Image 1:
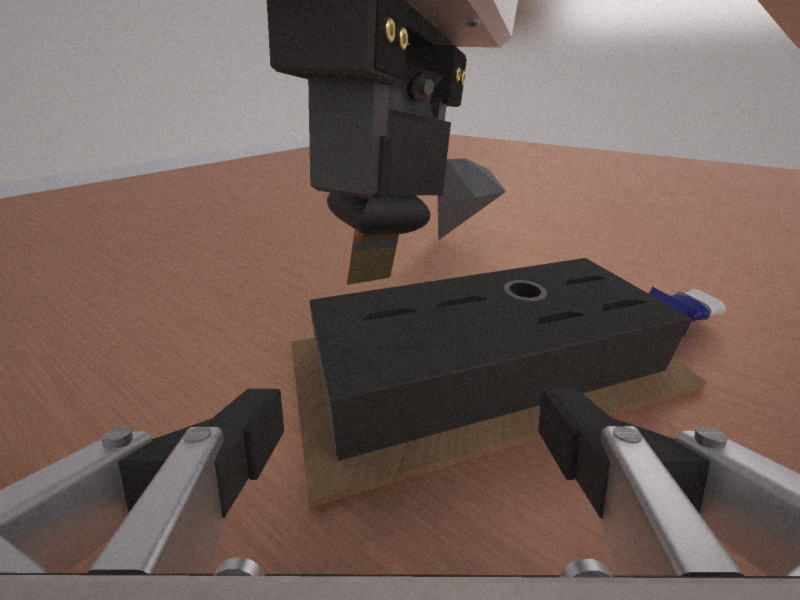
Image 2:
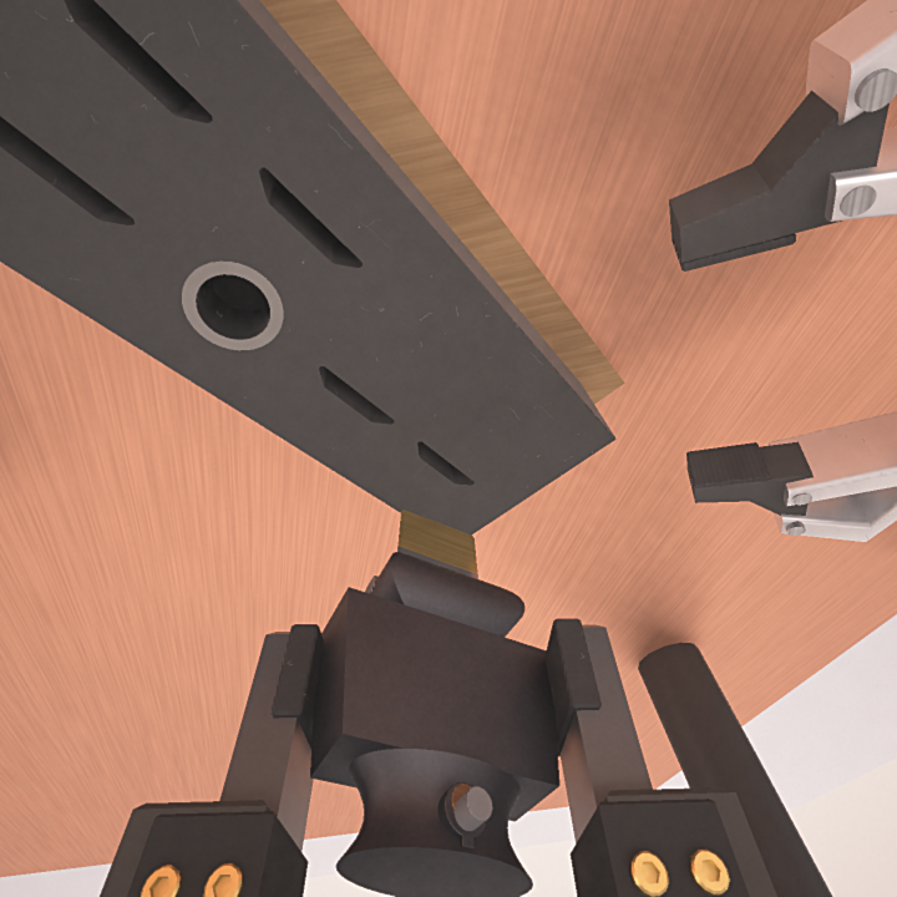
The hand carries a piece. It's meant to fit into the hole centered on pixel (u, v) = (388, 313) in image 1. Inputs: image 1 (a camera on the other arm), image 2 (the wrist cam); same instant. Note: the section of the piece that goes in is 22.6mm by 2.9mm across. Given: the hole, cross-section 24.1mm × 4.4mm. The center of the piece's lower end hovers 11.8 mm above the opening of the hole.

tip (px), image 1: [367, 279]
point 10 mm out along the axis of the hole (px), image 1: [387, 292]
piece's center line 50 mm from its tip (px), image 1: [389, 156]
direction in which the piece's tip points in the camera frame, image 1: [-0.20, 0.87, 0.44]
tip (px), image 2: [436, 526]
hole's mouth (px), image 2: [443, 466]
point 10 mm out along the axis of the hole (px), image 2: [448, 492]
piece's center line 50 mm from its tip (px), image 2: [437, 697]
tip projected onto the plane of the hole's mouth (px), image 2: [430, 495]
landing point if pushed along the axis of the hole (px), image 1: [368, 303]
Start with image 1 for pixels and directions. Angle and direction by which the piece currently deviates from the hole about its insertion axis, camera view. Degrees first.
22° counterclockwise
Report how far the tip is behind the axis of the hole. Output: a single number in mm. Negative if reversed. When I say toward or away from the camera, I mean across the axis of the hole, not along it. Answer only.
+8.4
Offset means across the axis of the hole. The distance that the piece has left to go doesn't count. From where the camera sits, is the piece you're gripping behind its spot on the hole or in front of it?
Behind
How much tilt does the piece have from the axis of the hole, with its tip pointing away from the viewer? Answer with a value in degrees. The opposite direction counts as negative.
-3
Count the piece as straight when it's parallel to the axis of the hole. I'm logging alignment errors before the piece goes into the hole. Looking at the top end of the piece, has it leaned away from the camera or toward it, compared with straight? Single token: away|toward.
away
